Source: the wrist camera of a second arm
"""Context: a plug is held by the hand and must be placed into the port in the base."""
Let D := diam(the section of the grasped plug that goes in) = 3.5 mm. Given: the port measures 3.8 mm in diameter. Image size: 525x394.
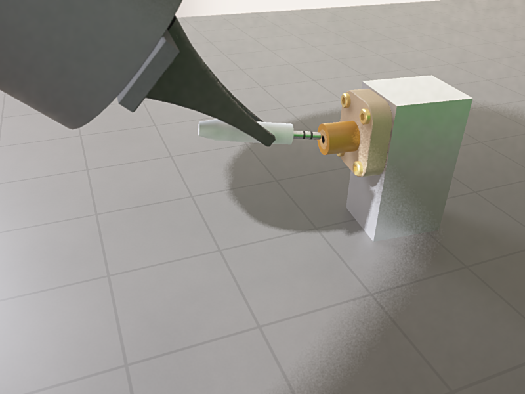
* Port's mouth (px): [323, 139]
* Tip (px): [320, 136]
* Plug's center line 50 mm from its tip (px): [210, 129]
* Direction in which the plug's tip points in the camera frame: [0.98, 0.03, 0.21]
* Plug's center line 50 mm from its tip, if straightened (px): [212, 148]
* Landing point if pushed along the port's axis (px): [323, 135]
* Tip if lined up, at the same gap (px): [320, 139]

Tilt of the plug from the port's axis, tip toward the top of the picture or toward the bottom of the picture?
Down

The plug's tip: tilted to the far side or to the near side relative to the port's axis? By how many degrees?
Near side, 3.0°

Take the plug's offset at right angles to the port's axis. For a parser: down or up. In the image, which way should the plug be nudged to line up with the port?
down

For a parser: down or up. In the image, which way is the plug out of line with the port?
up
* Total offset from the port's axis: 2 mm
